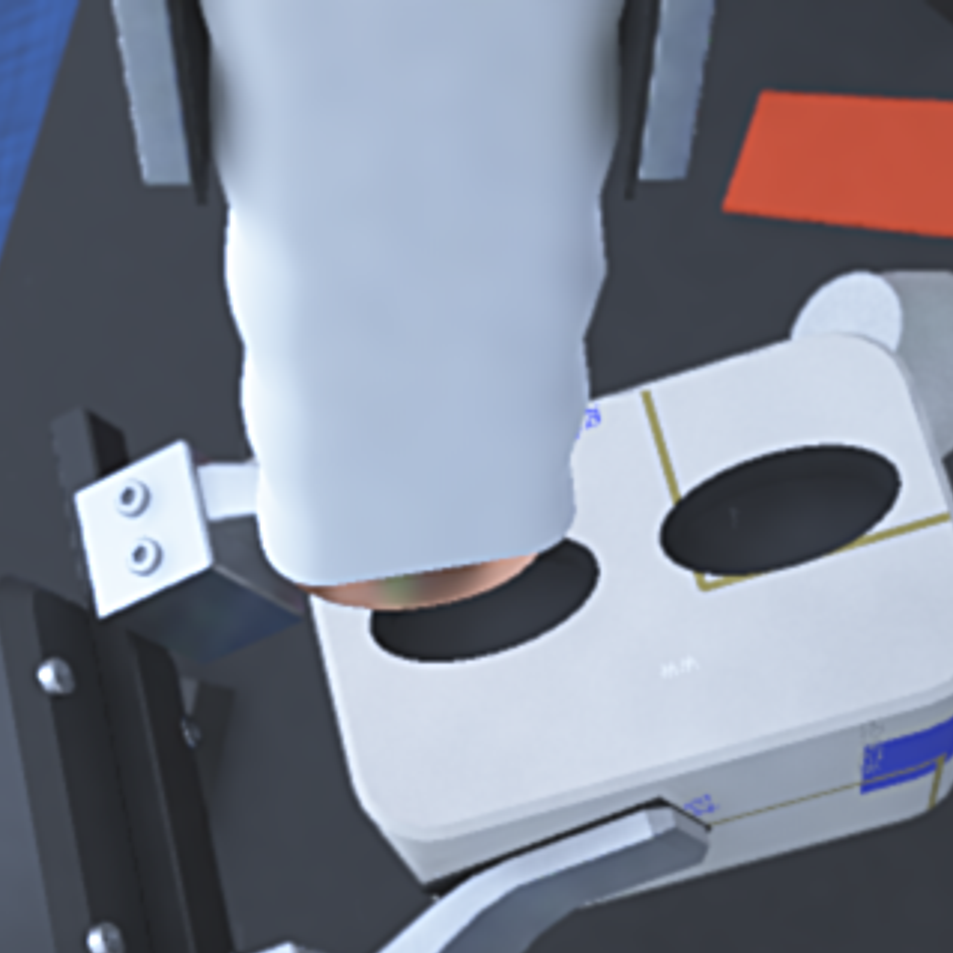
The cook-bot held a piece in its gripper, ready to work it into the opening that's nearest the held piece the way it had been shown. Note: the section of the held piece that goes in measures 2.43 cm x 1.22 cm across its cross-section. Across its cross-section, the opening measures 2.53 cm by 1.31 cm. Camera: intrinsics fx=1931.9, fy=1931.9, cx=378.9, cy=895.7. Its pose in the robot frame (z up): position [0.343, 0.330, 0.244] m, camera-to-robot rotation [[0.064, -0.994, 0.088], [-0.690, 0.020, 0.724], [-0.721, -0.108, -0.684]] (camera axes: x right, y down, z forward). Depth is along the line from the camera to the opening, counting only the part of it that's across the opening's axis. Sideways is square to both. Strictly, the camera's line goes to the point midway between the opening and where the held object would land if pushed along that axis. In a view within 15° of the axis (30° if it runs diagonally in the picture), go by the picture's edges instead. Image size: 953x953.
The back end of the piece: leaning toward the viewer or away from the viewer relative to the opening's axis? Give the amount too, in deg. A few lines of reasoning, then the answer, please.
Tip at (416,553)
50 mm back along its center line: (414,130)
If it were straight, that would be at (274,253)
The difference has a component of 65.6 px away from the viewer
At about 12.52 px/mm, that's 65.6 / 12.52 = 5.2 mm
Its back end leans asin(5.2 / 50) = 6° that way, so its tip points toward the viewer
Answer: away, 6°
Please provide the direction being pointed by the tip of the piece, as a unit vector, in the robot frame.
[-0.33, 0.65, -0.68]
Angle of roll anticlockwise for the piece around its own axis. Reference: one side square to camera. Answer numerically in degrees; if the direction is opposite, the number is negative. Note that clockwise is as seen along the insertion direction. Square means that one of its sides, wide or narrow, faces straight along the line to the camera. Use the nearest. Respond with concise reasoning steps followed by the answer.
Across its tip, its midline runs from (294,572) to (537,534)
Square to the camera, that would run from (293,554) to (539,552)
So it's rolled about 10° anticlockwise
Answer: 10
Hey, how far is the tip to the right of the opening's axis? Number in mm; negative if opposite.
-4.2
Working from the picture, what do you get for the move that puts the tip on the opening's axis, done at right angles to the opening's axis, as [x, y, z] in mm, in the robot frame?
[6.4, -0.7, -1.5]
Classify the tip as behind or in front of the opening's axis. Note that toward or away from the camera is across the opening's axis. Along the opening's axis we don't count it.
in front
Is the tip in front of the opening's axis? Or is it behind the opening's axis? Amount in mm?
in front, 5.1 mm
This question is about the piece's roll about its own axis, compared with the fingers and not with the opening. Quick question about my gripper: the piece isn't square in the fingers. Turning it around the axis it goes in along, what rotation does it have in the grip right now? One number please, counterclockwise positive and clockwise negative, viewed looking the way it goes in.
10°
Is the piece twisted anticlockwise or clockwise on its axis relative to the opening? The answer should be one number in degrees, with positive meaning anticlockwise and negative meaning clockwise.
-2
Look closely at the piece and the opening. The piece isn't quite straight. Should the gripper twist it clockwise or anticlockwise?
anticlockwise
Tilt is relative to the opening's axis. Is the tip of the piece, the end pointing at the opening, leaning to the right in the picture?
No
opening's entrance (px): (483,598)
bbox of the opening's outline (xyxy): [368, 532, 600, 663]
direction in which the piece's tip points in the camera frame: [0.02, 0.42, 0.91]
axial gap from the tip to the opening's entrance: 26.5 mm
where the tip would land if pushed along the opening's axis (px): (464,655)
